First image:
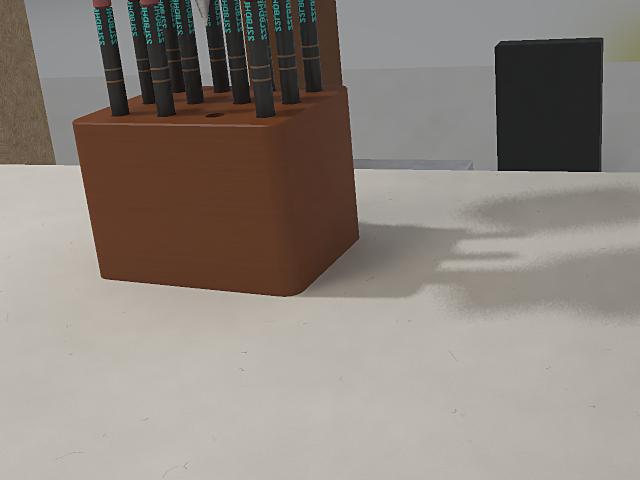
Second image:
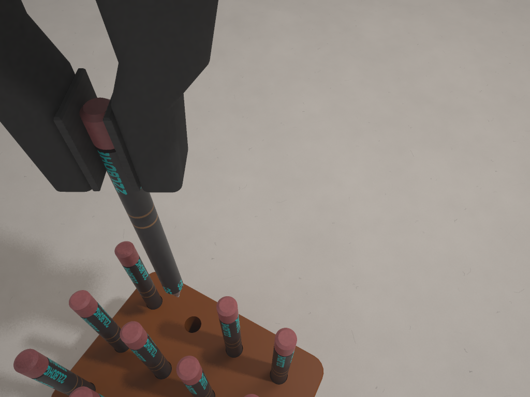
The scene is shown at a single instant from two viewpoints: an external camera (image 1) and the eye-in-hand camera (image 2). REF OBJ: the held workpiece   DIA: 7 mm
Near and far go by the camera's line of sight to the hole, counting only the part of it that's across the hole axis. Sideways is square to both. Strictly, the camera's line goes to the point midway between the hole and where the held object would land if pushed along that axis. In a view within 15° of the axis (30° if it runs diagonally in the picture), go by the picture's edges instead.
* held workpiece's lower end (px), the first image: (205, 25)
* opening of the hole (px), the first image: (215, 115)
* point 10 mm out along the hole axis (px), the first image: (211, 89)
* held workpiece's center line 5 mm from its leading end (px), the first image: (204, 11)
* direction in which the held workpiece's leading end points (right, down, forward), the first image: [0.09, 0.93, 0.34]
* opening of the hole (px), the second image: (192, 324)
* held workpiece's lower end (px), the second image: (178, 296)
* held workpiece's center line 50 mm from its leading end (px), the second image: (147, 224)
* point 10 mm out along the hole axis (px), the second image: (189, 316)
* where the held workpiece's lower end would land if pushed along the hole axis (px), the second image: (190, 325)
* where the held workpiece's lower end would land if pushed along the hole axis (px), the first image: (217, 114)
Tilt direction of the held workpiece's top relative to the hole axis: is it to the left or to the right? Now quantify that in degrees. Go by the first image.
0°
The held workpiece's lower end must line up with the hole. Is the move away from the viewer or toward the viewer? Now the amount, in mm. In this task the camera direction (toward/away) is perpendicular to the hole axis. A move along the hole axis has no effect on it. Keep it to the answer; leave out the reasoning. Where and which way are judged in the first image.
toward, 0.6 mm
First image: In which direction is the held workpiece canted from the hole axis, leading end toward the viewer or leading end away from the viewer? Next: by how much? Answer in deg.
0°
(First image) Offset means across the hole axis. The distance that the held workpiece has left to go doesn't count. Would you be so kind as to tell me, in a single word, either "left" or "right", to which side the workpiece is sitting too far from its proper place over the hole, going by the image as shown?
right
